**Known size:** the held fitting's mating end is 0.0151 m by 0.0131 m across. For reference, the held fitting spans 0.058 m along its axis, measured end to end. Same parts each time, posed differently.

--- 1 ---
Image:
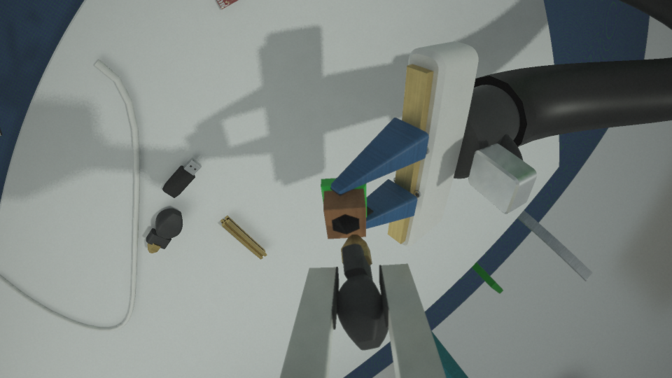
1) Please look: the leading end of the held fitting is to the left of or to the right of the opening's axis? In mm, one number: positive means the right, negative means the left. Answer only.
+3.8
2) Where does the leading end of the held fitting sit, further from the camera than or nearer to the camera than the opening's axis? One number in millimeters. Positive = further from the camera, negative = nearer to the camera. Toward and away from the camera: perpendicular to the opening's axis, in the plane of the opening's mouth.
+4.4
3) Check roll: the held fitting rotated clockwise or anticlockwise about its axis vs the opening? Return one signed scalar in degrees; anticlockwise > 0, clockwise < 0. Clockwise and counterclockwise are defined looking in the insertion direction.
+14.9
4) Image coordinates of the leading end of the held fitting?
(354, 237)
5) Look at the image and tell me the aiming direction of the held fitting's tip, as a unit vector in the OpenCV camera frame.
[-0.07, -0.68, 0.73]
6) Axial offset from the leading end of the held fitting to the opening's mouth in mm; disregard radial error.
5.4 mm

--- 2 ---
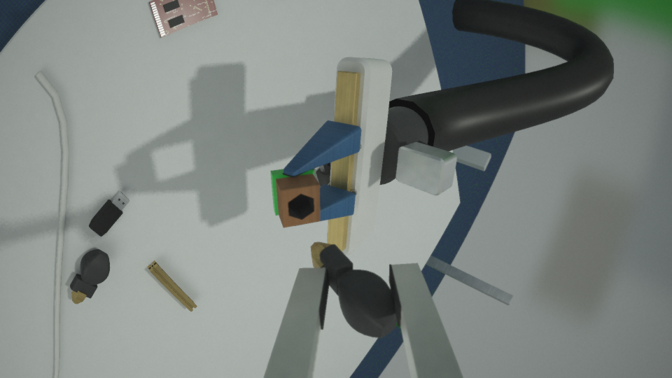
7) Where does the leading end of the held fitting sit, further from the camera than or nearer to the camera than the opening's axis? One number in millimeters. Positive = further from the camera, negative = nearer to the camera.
+14.2
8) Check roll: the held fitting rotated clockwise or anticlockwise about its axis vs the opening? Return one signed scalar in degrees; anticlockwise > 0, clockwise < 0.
+7.8
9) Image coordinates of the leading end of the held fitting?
(315, 246)
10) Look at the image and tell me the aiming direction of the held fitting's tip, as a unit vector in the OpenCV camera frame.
[-0.57, -0.50, 0.65]
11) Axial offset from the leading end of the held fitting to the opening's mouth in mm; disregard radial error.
16.6 mm

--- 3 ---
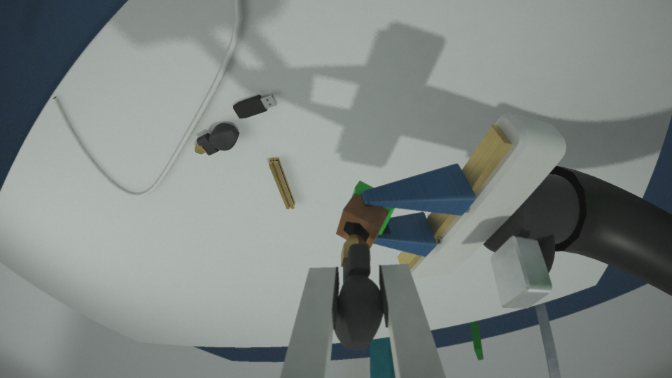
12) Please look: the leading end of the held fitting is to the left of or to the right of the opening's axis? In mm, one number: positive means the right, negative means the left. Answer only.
+1.0
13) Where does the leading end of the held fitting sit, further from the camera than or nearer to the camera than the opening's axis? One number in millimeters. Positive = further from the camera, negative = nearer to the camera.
-2.0
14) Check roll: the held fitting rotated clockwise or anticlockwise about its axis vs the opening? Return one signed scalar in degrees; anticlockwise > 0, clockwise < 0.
+2.1
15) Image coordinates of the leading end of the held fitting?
(354, 237)
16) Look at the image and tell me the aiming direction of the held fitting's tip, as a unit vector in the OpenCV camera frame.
[0.01, -0.68, 0.73]
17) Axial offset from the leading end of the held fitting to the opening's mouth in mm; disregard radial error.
4.8 mm

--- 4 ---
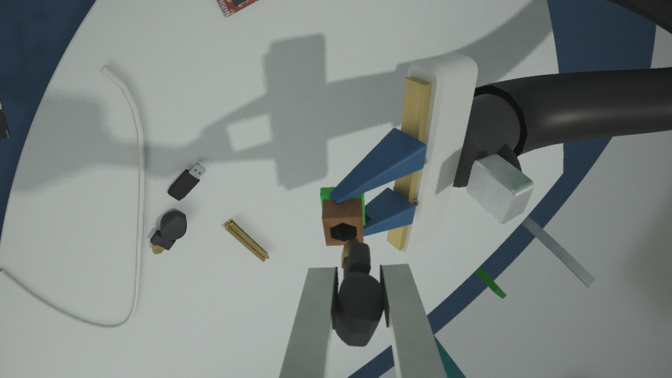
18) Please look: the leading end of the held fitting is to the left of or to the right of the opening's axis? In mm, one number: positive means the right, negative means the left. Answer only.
+5.9
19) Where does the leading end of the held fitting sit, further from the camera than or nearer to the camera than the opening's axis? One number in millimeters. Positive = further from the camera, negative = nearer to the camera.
+1.1
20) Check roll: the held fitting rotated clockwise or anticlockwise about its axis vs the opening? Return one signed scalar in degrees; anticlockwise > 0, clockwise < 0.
-13.5
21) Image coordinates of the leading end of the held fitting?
(355, 241)
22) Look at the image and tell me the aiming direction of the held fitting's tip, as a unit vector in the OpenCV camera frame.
[0.01, -0.56, 0.83]
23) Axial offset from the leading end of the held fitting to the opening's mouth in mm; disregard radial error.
5.5 mm

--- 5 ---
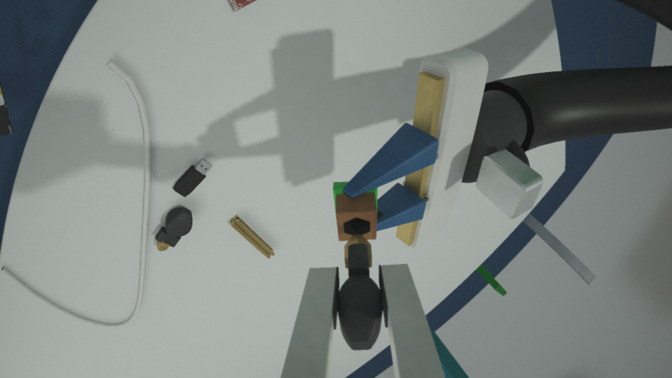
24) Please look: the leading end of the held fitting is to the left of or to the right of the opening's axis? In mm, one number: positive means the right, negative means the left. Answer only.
0.0
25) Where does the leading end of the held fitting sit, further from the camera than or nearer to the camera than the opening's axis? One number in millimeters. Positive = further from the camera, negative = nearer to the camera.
0.0
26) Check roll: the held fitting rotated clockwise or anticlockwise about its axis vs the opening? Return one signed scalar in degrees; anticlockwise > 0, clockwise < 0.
0.0
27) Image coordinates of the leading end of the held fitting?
(357, 237)
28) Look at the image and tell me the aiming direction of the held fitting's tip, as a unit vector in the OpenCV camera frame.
[0.01, -0.68, 0.73]
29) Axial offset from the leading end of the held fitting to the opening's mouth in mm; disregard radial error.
6.8 mm

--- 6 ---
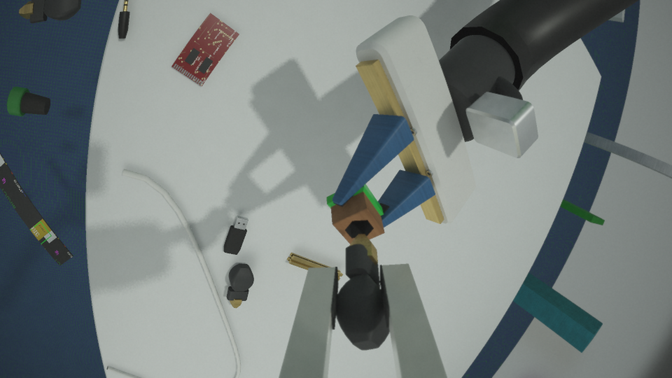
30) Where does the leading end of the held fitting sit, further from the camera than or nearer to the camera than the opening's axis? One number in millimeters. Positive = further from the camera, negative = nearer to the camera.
-5.2
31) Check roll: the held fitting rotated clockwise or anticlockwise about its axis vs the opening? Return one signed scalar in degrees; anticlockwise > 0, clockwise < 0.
-2.5
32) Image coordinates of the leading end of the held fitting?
(361, 237)
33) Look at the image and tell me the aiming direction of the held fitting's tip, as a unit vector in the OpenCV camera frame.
[0.01, -0.68, 0.73]
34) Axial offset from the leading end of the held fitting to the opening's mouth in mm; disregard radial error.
10.5 mm
